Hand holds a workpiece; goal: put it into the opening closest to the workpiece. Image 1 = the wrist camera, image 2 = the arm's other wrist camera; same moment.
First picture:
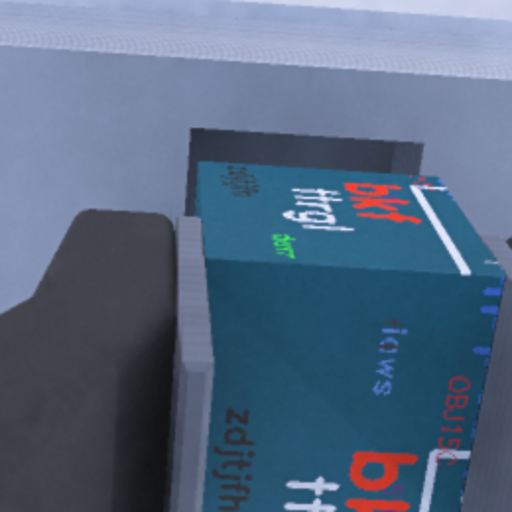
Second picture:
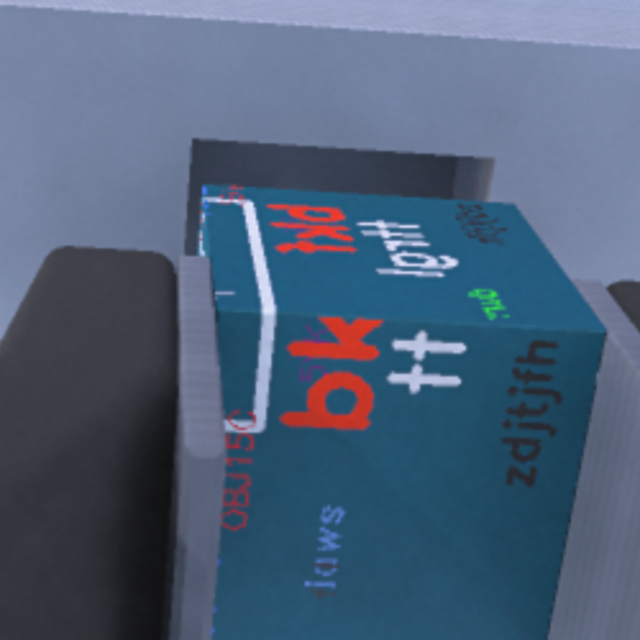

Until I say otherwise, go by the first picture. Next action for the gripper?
It's lined up and straight, so guide it straight in.
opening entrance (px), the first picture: (295, 247)
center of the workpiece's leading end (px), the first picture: (305, 281)
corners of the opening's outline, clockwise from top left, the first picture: (190, 127), (424, 142), (391, 356), (175, 344)
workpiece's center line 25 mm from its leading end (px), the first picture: (334, 387)
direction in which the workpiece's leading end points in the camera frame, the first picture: [-0.02, -0.44, 0.90]
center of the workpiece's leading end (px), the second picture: (341, 340)
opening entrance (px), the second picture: (328, 293)
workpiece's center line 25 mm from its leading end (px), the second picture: (383, 478)
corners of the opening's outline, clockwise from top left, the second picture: (191, 138), (496, 158), (453, 436), (172, 420)
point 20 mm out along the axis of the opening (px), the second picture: (354, 383)
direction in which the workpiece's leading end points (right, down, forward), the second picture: [-0.03, -0.44, 0.90]
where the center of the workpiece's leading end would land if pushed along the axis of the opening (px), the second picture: (328, 294)
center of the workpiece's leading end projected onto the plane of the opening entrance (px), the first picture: (295, 246)
